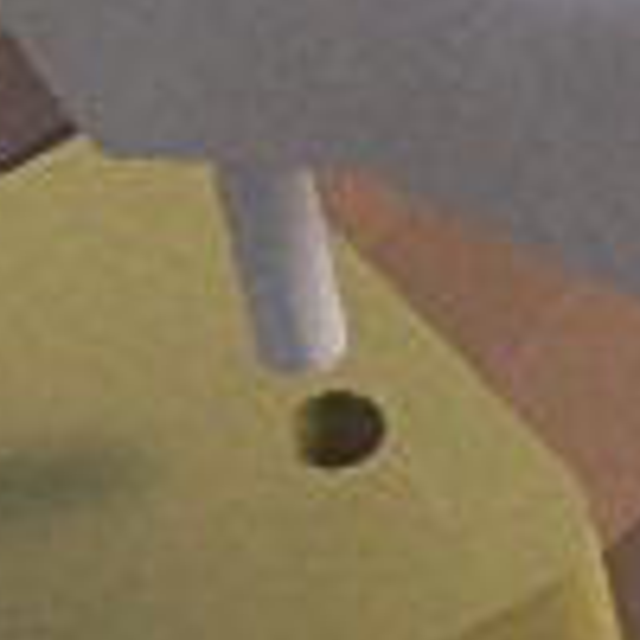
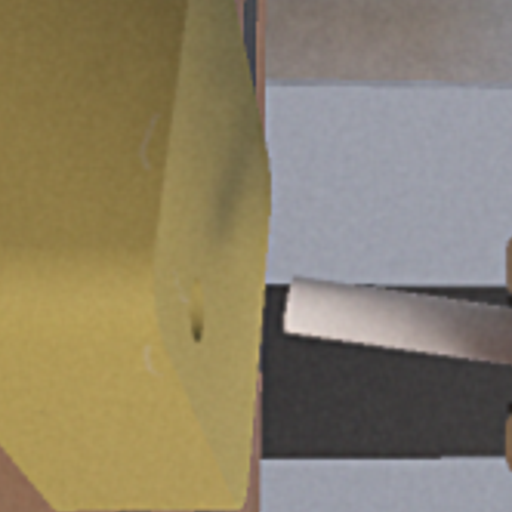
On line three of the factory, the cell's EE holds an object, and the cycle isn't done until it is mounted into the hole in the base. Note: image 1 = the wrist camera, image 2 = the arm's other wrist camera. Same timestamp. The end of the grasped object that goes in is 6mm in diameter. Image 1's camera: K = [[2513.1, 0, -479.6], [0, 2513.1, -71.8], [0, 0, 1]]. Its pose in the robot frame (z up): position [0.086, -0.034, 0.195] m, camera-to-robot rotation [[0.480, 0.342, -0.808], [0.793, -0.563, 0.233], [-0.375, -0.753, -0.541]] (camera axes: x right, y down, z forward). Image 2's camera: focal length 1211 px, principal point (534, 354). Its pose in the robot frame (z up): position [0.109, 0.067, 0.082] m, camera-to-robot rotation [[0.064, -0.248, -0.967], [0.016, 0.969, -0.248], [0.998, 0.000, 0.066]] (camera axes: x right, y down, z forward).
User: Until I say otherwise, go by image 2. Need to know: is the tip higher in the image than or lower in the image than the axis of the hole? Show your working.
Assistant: Tip at (289, 303), hole at (197, 310)
Gap along the axis ≈ 9.6 mm
Pushed straight in, it lands at (197, 303)
Its miss has a component of 7.4 px up in the image
Scale that way ≈ 9.59 px/mm
Offset = 7.4 / 9.59 = 0.8 mm
Final answer: Higher
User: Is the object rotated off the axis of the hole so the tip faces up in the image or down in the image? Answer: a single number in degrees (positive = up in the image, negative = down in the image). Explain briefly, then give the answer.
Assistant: Tip at (289, 303)
20 mm back along its center line: (478, 331)
If it were straight, that would be at (480, 304)
The difference has a component of 27.6 px down in the image
At about 9.4 px/mm, that's 27.6 / 9.4 = 2.9 mm
Its rear end leans asin(2.9 / 20) = 8° that way, so its tip points up in the image
Final answer: 8
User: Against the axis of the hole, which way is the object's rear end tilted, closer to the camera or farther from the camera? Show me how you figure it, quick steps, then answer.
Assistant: If it were straight, the object would be seen about 82° from end-on
It's seen about 85° from end-on
Its rear end leans 85 - 82 = 3° farther from the camera, so its tip points closer to the camera
Final answer: Farther
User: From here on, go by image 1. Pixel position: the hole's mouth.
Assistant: (334, 429)
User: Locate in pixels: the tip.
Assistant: (300, 344)
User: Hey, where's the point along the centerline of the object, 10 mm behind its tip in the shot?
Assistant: (272, 224)
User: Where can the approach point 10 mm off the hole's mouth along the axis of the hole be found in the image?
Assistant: (304, 332)
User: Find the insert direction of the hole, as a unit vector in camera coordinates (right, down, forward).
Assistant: [0.38, 0.75, 0.54]
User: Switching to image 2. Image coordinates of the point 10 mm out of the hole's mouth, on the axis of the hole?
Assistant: (294, 310)
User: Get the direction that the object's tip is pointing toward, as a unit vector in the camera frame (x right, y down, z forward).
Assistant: [-0.98, -0.14, -0.12]
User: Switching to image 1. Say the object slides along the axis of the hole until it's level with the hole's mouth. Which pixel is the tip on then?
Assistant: (329, 437)
